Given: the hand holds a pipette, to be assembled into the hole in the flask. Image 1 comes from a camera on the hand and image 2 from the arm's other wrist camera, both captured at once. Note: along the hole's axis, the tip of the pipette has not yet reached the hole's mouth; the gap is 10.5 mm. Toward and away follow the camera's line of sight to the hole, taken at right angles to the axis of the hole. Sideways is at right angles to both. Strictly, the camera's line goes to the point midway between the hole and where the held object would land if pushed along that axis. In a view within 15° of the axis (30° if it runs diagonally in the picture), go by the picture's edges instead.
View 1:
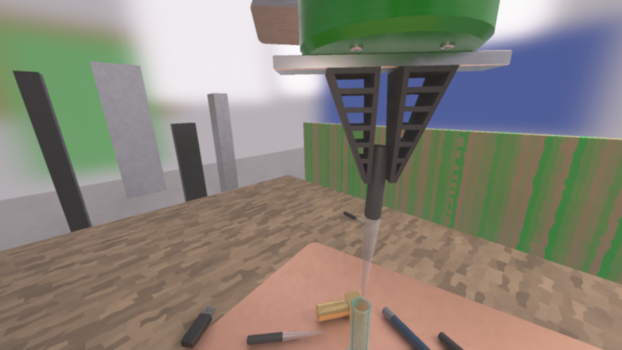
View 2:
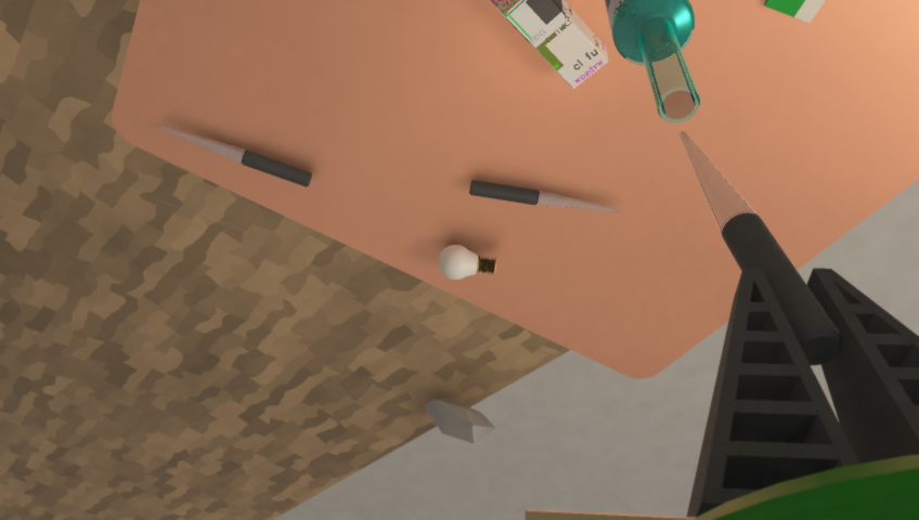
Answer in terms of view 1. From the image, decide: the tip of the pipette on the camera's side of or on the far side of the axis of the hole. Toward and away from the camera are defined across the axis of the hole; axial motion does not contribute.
camera's side
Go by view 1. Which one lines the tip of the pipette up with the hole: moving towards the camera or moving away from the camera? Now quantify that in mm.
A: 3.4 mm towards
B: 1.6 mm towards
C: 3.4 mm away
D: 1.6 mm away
C
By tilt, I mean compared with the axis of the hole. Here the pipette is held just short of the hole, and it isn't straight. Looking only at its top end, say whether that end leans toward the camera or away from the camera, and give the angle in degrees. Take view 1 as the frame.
Away from the camera, 7°
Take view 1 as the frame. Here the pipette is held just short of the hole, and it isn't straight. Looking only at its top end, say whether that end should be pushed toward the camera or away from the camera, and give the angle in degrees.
Toward the camera, 7°
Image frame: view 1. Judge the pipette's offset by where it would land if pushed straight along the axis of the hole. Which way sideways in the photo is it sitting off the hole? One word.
right
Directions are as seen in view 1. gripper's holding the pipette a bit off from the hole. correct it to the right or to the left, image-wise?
to the left
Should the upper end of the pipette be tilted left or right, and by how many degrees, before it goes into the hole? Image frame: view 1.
Left, 3 degrees
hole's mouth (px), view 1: (361, 304)
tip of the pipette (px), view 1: (362, 295)
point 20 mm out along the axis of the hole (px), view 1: (362, 278)
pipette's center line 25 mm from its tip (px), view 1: (367, 257)
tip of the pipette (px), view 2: (682, 133)
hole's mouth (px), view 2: (678, 105)
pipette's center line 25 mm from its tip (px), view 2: (708, 176)
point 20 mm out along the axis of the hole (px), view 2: (690, 141)
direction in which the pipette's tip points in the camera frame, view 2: [0.00, -0.58, 0.82]
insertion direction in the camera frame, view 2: [0.08, -0.66, 0.75]
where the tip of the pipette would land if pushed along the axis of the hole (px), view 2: (676, 115)
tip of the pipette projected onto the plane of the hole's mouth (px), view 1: (362, 309)
